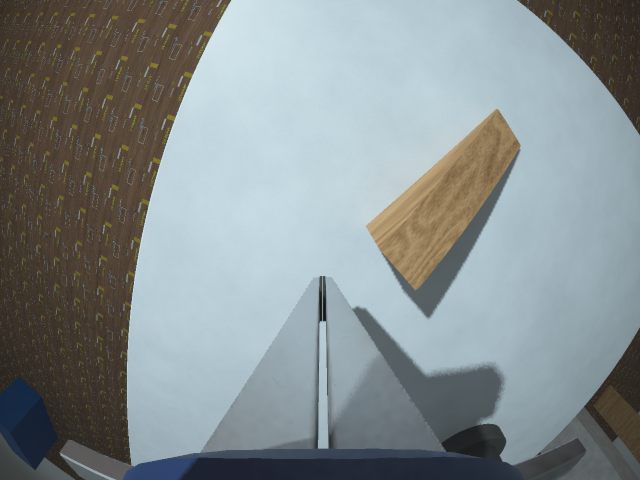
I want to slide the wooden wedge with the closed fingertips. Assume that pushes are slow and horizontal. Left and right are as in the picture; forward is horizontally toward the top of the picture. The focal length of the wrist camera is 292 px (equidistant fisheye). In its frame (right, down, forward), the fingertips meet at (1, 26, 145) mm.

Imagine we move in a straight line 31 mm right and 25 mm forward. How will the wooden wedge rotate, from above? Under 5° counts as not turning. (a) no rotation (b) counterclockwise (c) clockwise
a

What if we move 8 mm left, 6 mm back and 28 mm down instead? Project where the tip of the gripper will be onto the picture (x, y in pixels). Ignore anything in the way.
(308, 278)

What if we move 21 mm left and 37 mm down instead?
(288, 264)

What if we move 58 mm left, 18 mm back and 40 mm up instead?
(191, 362)

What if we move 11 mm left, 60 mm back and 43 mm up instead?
(300, 435)

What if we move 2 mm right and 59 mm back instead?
(325, 377)

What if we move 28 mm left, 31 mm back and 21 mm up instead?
(265, 363)

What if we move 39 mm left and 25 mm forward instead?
(242, 243)
